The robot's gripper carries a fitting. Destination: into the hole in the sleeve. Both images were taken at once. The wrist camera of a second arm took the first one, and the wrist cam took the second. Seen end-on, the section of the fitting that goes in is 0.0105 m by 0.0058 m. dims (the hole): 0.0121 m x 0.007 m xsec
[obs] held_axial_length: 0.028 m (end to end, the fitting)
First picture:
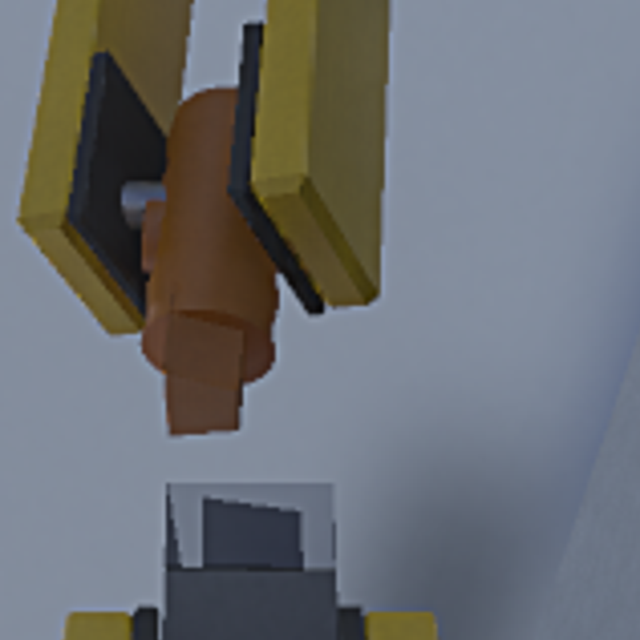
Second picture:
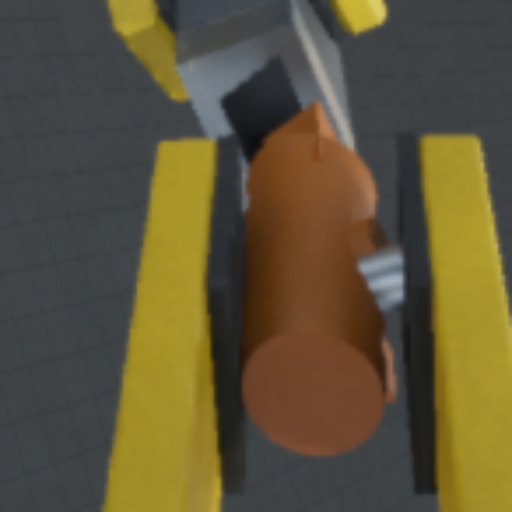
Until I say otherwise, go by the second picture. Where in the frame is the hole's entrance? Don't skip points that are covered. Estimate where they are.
(267, 121)
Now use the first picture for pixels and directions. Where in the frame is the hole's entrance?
(254, 531)
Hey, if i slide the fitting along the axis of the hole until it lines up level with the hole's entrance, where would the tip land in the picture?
(199, 525)
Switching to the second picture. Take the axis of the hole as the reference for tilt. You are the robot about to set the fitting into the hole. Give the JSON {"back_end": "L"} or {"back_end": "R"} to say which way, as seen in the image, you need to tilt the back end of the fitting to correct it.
{"back_end": "R"}
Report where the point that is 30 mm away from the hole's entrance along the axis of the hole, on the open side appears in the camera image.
(282, 332)
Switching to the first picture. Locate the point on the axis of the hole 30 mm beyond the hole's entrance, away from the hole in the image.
(254, 201)
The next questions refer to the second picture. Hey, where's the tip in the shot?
(310, 155)
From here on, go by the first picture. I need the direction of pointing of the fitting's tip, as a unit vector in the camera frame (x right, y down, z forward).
[-0.14, 0.79, -0.60]
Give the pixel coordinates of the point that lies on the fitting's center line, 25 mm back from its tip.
(228, 155)
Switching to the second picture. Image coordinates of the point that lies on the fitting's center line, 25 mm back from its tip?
(312, 362)
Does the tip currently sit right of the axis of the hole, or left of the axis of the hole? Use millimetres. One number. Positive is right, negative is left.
+3.6
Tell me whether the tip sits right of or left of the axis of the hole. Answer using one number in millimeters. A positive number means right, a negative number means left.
+3.6
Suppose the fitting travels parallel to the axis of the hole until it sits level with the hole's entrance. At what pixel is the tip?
(304, 97)
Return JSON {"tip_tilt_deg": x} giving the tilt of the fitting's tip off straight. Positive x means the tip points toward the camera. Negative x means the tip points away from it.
{"tip_tilt_deg": 3}
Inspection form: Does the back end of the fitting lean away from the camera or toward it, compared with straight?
The back end leans 3° away from the camera.
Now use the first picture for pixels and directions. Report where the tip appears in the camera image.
(201, 409)
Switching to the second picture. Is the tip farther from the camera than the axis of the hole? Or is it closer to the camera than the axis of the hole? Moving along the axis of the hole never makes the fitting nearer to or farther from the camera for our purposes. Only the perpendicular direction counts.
closer
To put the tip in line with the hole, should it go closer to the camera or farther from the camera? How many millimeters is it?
farther, 2.2 mm
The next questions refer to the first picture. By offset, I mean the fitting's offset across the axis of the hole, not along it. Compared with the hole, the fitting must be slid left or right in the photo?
Right
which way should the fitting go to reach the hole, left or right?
right
